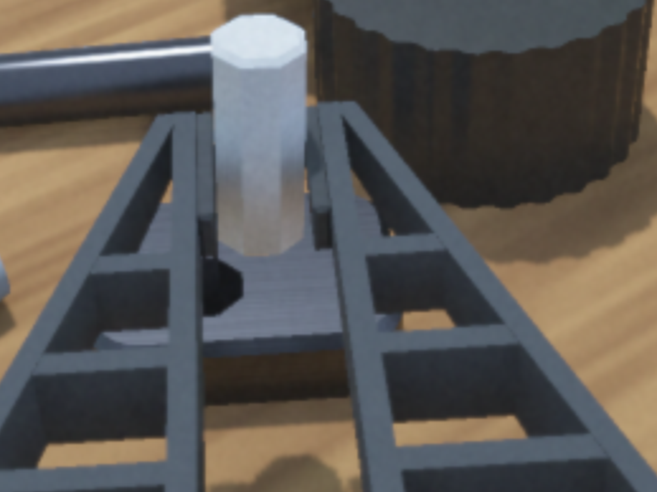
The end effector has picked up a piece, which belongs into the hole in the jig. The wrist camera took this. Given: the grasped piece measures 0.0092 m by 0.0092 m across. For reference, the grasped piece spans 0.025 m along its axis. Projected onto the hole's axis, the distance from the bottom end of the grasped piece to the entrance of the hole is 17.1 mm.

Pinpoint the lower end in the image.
(260, 231)

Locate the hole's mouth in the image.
(200, 287)

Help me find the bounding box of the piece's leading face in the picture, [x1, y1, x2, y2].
[223, 208, 296, 256]

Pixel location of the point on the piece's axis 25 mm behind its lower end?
(258, 37)

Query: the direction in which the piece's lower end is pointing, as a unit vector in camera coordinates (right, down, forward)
[0.03, 0.82, 0.56]

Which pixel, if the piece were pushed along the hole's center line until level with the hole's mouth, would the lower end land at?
(268, 345)

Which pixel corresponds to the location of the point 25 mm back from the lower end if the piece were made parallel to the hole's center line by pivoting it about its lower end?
(245, 37)

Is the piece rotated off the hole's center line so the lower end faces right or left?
Left

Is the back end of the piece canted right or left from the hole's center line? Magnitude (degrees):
Right, 3°

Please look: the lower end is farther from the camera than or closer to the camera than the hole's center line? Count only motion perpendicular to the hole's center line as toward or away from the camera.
Closer

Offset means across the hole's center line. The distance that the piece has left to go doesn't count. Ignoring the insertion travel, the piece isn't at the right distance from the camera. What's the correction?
Move it farther from the camera.

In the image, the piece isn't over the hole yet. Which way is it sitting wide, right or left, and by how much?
Right, 7.4 mm

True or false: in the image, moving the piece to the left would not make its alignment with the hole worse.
True
